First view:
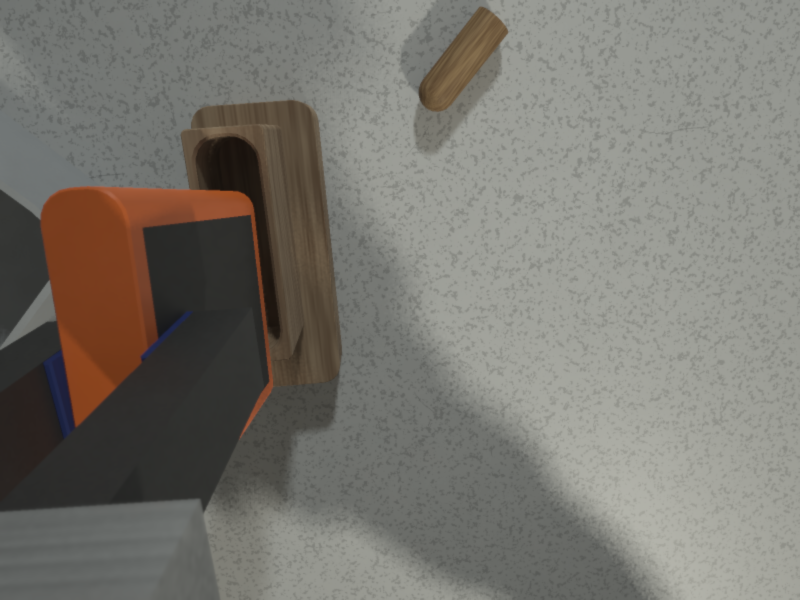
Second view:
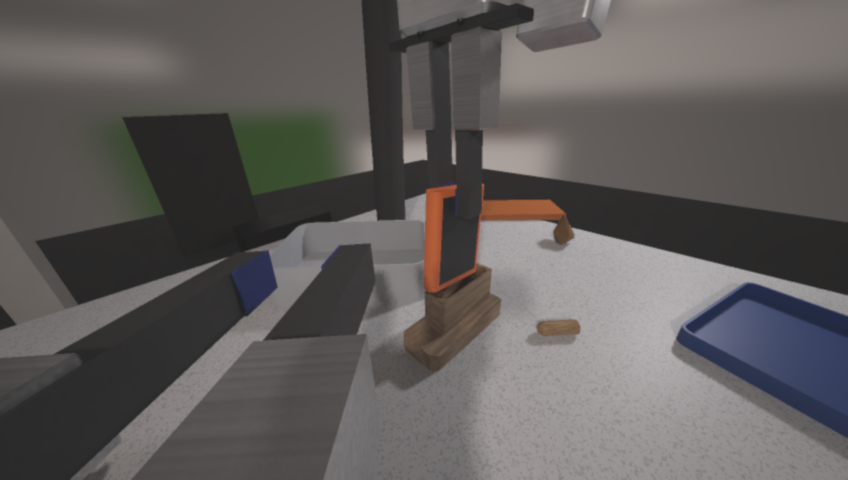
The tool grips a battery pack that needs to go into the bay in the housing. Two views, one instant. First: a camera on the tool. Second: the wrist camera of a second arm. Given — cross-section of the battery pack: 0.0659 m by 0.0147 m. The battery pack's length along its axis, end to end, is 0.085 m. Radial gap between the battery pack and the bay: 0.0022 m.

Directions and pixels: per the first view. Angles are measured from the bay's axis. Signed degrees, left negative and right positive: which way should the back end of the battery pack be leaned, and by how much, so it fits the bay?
+2.4°
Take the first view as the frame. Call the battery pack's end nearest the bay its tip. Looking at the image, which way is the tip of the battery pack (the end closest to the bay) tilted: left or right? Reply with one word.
right
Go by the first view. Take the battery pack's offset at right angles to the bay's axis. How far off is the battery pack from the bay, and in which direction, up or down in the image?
13.6 mm down
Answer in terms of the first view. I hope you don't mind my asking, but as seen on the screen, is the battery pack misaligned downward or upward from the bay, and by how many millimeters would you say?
Downward, 13.6 mm
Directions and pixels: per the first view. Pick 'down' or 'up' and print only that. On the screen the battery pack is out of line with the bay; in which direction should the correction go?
up
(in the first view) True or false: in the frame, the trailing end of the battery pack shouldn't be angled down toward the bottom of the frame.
False
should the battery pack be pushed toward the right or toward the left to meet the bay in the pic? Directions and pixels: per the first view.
toward the left
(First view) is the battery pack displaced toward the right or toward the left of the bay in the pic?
toward the right
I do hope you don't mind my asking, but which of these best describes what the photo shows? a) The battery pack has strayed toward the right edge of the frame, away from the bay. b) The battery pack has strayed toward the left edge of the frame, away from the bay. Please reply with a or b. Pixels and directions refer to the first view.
a
